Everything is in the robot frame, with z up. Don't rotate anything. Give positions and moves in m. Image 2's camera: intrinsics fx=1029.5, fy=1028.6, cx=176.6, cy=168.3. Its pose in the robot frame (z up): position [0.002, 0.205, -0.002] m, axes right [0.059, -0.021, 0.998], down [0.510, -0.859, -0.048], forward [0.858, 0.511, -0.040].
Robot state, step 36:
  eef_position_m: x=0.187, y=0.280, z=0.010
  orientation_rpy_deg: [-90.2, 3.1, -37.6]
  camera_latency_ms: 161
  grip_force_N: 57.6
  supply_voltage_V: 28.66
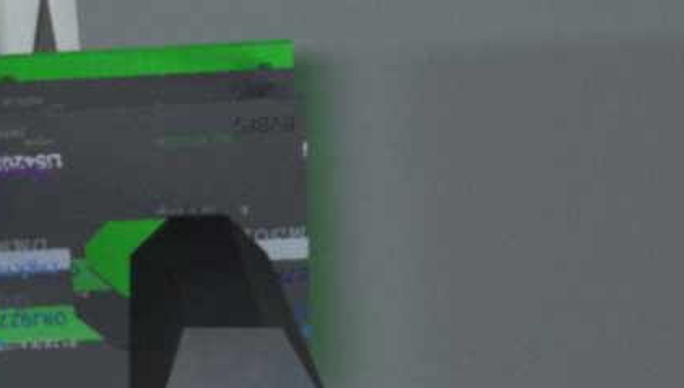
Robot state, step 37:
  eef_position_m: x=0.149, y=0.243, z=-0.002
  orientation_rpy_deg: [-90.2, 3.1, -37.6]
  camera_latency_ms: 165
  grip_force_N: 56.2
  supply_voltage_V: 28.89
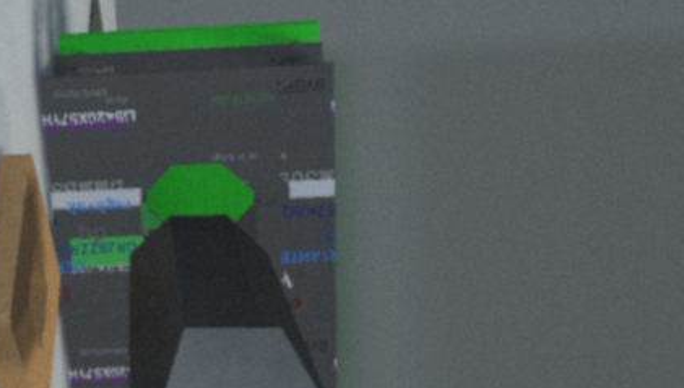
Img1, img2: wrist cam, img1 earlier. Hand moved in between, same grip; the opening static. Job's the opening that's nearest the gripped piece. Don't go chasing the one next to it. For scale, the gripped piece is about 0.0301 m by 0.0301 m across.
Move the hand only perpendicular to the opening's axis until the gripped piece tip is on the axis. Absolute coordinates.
x=0.155, y=0.238, z=-0.002
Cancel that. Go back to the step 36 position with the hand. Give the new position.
x=0.187, y=0.280, z=0.010
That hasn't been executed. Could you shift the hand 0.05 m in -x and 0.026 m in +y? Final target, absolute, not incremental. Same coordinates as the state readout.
x=0.099, y=0.269, z=-0.002
